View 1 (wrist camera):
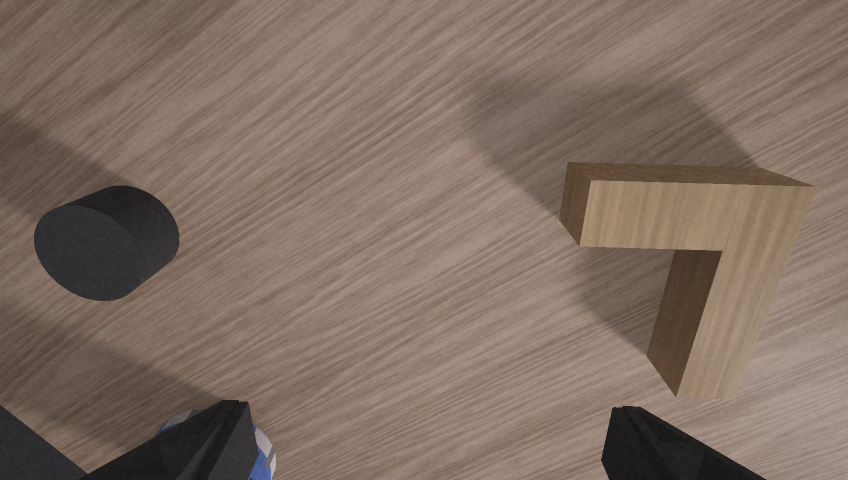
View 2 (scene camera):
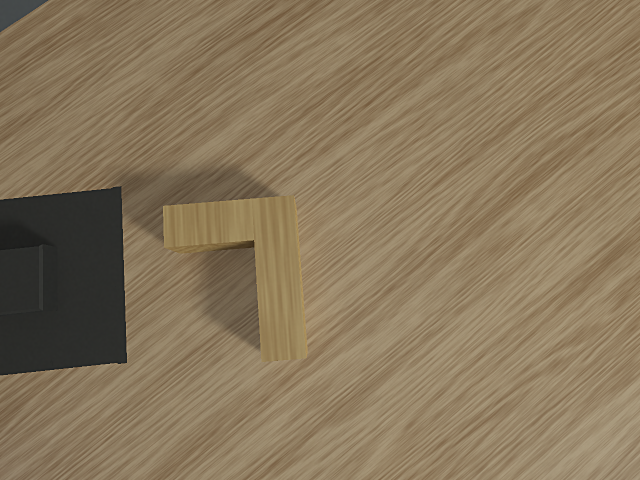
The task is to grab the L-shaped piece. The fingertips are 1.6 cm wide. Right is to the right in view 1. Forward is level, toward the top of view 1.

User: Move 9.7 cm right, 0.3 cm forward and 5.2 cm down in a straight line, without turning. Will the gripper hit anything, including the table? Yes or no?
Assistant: No
